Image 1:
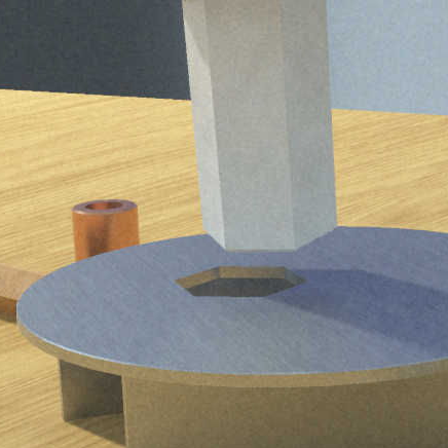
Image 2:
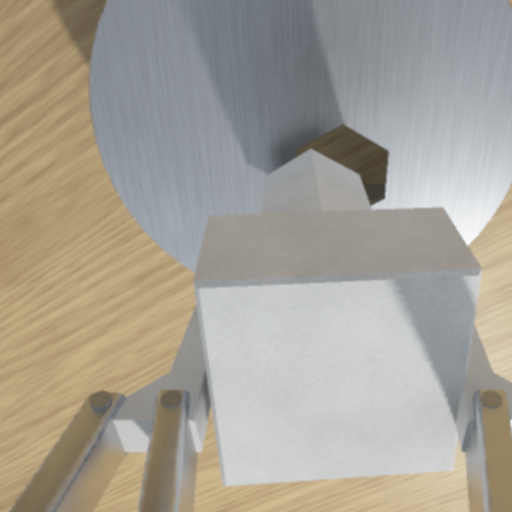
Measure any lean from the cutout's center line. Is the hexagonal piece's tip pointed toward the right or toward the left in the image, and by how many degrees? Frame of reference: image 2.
Toward the left, 5°
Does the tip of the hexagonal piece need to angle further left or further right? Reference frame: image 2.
Further right
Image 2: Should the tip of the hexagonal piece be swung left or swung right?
It should be swung right.
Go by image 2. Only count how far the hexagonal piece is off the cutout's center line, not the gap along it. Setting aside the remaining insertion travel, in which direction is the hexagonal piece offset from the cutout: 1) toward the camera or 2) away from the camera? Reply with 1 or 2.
2
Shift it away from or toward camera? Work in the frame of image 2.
Toward
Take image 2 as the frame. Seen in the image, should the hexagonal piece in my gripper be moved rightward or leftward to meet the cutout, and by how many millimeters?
Rightward, 11.2 mm
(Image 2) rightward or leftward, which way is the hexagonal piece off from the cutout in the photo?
leftward
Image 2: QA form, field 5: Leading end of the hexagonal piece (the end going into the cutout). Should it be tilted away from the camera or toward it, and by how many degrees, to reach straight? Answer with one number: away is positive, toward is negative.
-7°
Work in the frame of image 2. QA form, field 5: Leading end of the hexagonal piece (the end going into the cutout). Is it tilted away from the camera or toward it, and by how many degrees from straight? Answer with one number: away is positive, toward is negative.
7°
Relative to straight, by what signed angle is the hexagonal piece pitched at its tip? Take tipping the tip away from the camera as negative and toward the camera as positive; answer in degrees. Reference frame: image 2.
-7°
